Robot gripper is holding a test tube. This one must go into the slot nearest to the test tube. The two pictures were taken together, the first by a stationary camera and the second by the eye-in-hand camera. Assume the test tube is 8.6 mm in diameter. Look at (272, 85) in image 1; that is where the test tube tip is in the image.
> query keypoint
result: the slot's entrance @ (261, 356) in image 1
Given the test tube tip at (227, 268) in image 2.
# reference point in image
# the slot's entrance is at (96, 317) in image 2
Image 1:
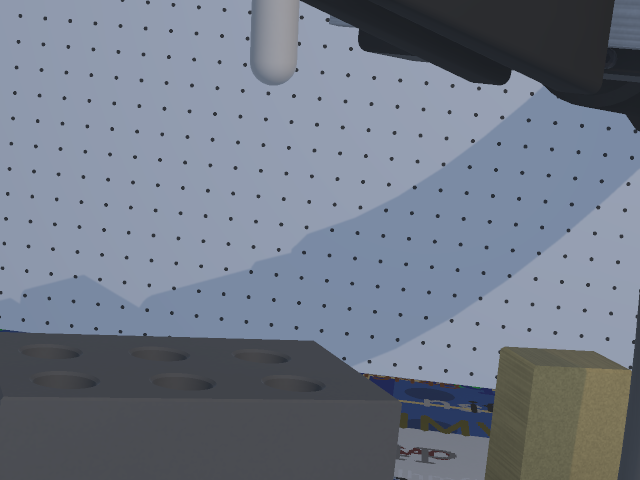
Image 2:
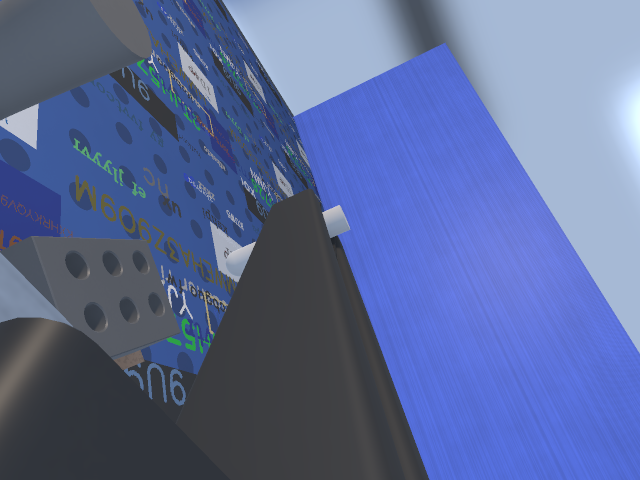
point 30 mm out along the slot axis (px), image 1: (277, 195)
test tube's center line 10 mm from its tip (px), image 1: (274, 29)
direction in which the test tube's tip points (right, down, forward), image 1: [-0.04, 0.99, 0.15]
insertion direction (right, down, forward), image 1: [-0.10, 0.99, 0.12]
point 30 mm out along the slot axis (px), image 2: (170, 284)
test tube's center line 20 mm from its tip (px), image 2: (282, 244)
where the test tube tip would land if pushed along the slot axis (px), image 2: (102, 322)
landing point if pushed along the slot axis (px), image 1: (246, 352)
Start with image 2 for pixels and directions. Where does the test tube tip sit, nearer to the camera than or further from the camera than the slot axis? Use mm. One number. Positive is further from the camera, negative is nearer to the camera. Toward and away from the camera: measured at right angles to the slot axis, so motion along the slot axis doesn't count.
+1.9
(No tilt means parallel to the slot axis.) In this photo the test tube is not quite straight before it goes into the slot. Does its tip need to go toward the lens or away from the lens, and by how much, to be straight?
Away from the lens, 4°
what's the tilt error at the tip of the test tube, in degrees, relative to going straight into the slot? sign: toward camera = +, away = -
+4°
